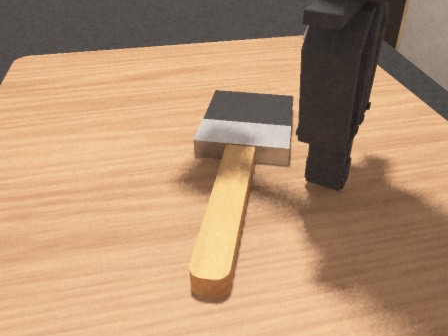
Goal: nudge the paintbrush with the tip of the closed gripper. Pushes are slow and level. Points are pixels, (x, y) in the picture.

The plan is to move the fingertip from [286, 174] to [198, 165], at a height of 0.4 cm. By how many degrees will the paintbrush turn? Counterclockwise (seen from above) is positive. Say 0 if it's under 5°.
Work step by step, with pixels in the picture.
In the picture, it goes mostly left.
The center of mass is at [242, 147].
The push's line passes below the center of mass.
Pushing left, below the center of mass, turns it clockwise.
Answer: -32
